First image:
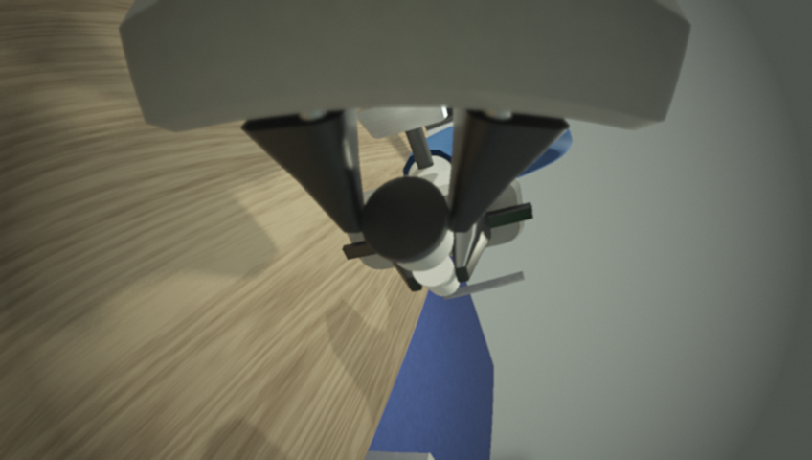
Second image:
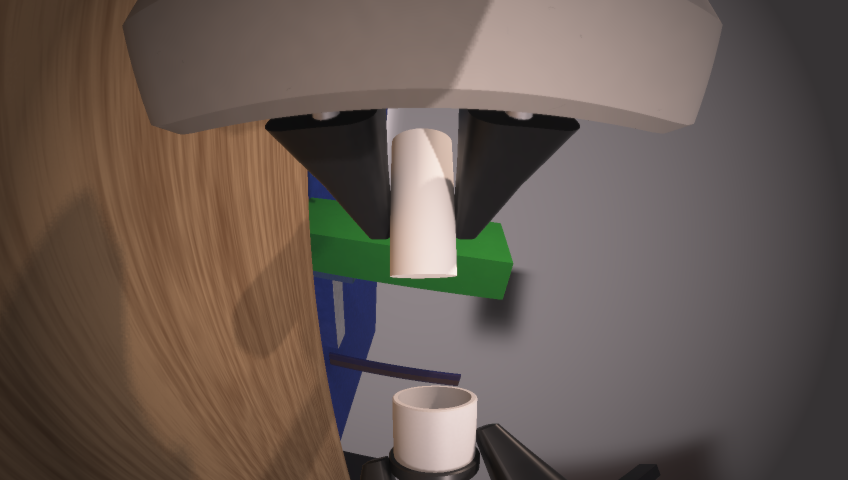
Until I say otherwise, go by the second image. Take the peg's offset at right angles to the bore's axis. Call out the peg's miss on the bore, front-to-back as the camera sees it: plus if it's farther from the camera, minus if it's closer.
+1.3 mm

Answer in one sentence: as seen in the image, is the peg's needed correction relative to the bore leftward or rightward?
Its needed correction is rightward.

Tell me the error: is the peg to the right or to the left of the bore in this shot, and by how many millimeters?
To the left, 3.2 millimeters

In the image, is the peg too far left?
Yes
